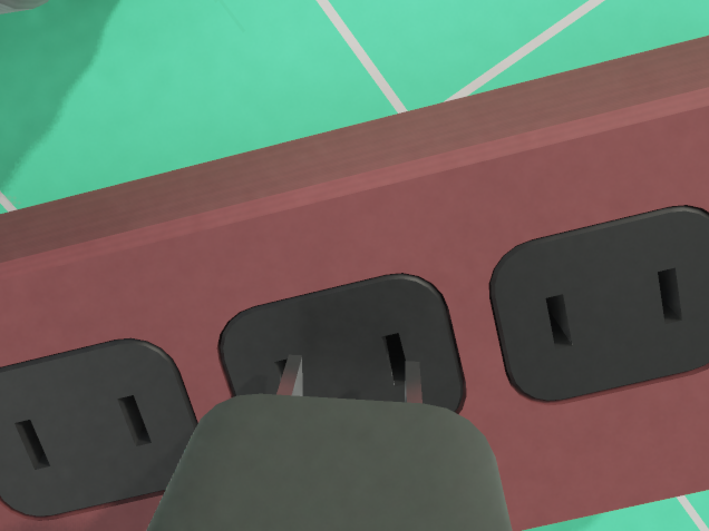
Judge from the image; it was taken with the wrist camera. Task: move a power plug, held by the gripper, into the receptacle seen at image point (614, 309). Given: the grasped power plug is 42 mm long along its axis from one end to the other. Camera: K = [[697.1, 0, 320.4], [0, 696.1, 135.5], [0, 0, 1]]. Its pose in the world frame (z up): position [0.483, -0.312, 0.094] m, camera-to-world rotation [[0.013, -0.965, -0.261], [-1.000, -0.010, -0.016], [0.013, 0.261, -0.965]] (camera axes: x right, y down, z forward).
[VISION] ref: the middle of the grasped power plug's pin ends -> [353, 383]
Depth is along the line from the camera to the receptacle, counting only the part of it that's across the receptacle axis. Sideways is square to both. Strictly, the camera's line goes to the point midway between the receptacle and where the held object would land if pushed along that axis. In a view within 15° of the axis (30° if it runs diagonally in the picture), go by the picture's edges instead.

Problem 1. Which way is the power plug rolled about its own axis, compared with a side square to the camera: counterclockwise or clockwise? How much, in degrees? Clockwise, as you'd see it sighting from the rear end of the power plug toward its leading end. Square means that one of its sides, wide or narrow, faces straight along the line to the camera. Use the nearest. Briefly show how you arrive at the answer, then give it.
Across its leading end, its midline runs from [289, 379] to [418, 386]
Square to the camera, that would run from [289, 374] to [418, 392]
So it's rolled about 5° counterclockwise
=> counterclockwise, 5 degrees

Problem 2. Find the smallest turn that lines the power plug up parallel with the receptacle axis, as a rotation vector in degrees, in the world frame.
[7, -5, 0]

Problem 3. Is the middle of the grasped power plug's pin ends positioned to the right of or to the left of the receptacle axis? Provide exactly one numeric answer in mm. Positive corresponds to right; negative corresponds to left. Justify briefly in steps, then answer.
Leading end at [353, 383], receptacle at [614, 309]
Gap along the axis ≈ 4.0 mm
Pushed straight in, it lands at [351, 362]
Its miss has a component of 262.4 px left
Scale that way ≈ 8.79 px/mm
Offset = 262.4 / 8.79 = 29.9 mm
=> -29.9

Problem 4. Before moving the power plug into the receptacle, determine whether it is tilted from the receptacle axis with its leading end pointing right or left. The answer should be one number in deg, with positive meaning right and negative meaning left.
+4

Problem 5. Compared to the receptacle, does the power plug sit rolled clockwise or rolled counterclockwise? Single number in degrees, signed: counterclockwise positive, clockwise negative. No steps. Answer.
-14

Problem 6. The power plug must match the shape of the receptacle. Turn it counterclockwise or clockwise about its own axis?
counterclockwise

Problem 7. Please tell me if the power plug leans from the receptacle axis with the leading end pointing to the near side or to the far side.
far side

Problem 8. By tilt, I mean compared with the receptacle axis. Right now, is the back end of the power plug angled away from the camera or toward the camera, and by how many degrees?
Toward the camera, 7 degrees

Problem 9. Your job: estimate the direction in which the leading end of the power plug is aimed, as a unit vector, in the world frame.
[-0.09, -0.12, -0.99]

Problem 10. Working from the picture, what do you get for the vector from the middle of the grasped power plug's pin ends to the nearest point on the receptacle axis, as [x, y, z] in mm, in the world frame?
[7.0, -29.7, 0.0]
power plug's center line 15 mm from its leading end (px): [343, 471]
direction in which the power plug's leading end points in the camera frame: [0.10, -0.17, 0.98]
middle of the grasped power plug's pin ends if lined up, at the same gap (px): [629, 327]
